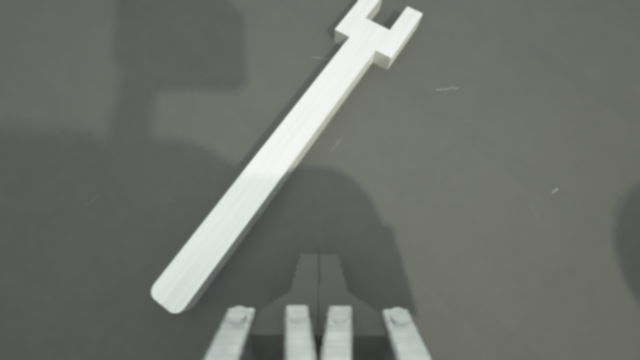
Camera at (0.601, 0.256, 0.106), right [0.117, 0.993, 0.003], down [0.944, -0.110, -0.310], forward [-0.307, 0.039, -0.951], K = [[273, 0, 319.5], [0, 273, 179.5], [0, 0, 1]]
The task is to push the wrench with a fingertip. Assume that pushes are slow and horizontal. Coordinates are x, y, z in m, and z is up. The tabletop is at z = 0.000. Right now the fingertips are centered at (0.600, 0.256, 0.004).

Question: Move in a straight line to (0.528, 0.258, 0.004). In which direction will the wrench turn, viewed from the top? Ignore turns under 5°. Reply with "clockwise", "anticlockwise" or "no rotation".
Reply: clockwise

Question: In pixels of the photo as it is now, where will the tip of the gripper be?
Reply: (303, 93)
